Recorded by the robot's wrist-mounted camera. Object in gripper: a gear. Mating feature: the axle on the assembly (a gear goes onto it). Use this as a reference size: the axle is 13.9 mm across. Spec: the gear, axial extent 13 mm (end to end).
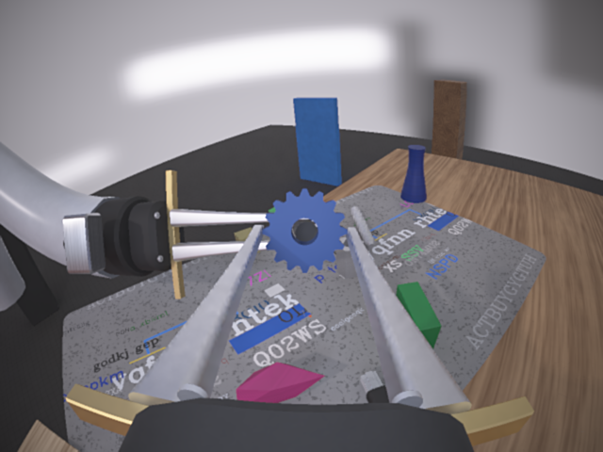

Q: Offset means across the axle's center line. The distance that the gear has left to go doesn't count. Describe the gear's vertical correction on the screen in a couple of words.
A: Move it down
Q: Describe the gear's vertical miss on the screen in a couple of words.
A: Too far up
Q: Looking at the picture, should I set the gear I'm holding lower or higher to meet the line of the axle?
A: lower
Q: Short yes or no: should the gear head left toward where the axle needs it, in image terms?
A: No
